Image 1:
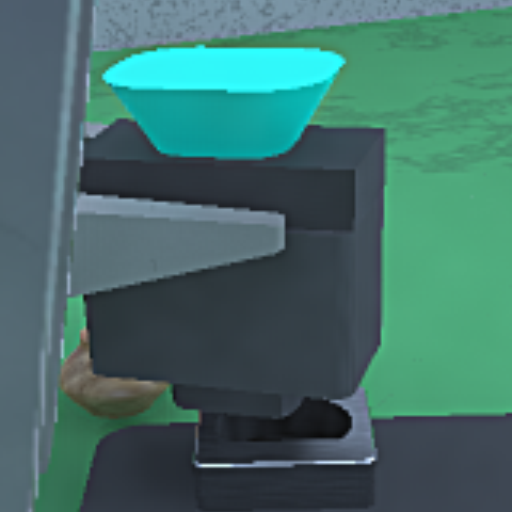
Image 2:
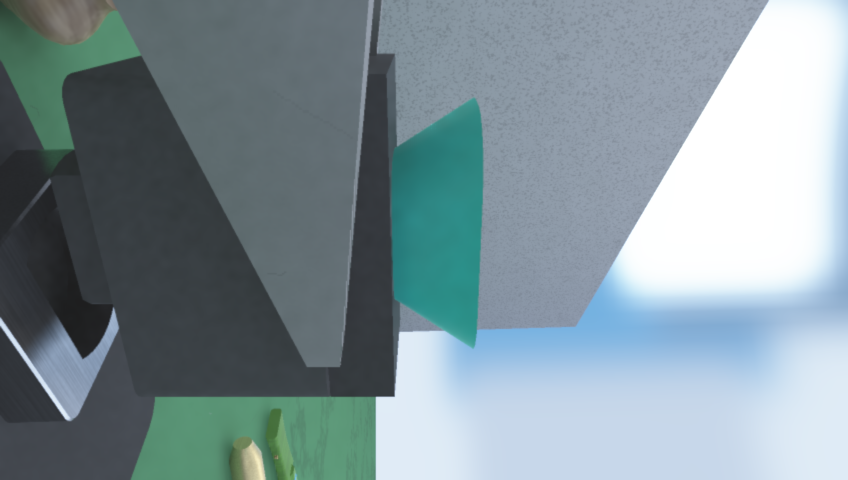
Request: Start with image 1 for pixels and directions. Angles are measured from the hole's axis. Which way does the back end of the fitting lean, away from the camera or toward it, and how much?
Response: Toward the camera, 2 degrees.
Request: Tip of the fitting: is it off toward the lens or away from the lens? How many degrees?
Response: Away from the lens, 2°
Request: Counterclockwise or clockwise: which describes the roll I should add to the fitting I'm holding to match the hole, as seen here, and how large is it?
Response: Counterclockwise, 16°.
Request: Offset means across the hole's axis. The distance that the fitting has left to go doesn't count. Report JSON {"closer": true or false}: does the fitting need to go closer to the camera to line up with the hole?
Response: {"closer": true}
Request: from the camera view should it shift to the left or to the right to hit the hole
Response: to the right
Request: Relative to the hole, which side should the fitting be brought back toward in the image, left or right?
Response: Right
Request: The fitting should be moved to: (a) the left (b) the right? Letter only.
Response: b
